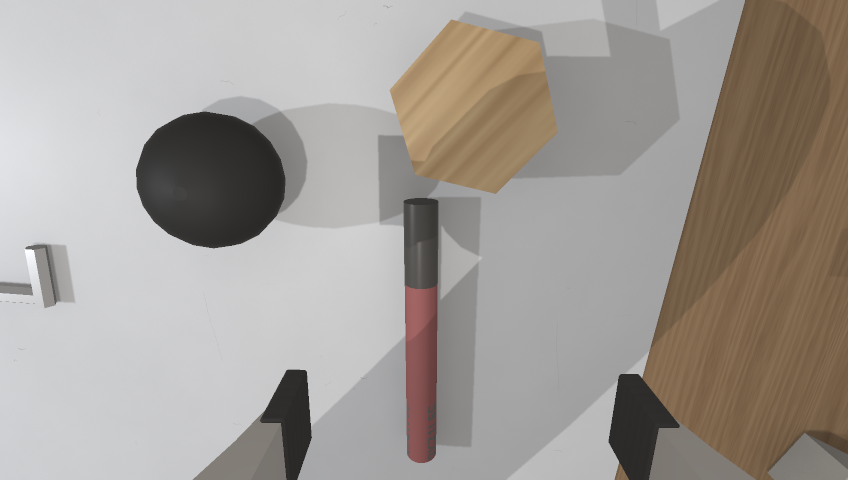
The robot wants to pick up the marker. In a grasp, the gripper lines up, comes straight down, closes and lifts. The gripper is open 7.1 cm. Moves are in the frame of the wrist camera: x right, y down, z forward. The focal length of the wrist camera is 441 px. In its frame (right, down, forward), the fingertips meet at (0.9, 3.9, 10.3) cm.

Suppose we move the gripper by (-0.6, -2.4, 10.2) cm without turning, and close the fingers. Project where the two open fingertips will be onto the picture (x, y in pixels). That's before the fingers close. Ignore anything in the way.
(353, 272) and (506, 274)

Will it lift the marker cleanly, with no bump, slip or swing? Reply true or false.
false
